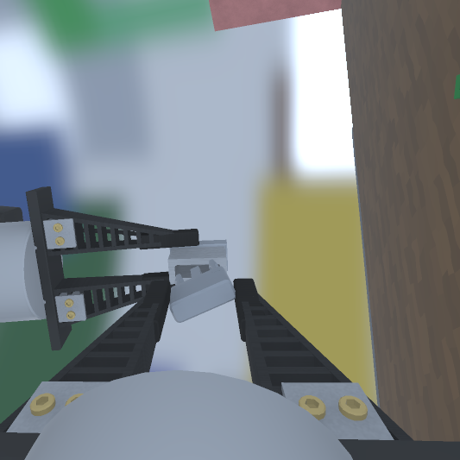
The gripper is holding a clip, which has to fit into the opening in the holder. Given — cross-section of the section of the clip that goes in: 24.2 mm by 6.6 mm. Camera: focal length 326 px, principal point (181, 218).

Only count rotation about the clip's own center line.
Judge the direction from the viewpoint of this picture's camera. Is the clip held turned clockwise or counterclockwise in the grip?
counterclockwise

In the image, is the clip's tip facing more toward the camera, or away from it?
away

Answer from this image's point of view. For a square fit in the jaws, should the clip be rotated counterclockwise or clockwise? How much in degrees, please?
clockwise, 21.1 deg

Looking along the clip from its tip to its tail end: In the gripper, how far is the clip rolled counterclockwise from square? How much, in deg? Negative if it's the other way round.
-21.1
